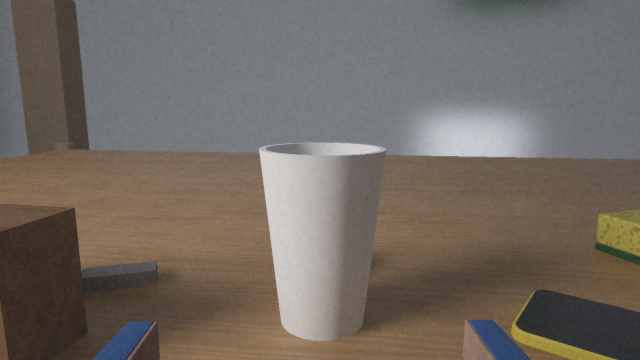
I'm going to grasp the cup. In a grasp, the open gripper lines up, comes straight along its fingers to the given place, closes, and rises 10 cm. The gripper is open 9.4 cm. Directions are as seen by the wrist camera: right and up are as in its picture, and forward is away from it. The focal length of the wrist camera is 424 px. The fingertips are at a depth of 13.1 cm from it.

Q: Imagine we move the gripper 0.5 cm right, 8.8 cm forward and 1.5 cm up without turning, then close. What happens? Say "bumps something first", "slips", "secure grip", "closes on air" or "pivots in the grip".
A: closes on air

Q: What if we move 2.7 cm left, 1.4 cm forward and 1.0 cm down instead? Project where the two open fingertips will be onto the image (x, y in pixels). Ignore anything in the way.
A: (96, 352) and (371, 350)

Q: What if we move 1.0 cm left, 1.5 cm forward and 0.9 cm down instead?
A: (146, 351) and (419, 349)

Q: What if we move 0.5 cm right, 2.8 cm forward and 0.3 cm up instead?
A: (199, 304) and (450, 302)

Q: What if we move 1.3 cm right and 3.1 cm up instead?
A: (200, 237) and (504, 237)
